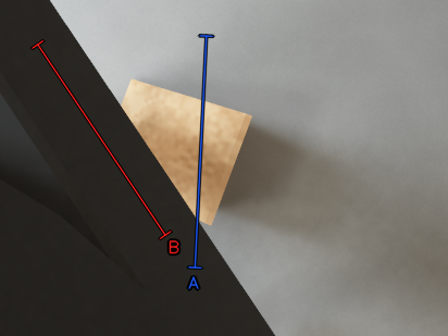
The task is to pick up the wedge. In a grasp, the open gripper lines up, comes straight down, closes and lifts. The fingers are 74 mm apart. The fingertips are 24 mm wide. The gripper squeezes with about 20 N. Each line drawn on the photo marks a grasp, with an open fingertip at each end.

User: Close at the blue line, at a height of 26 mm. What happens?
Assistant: It's held firmly, and lifts cleanly.
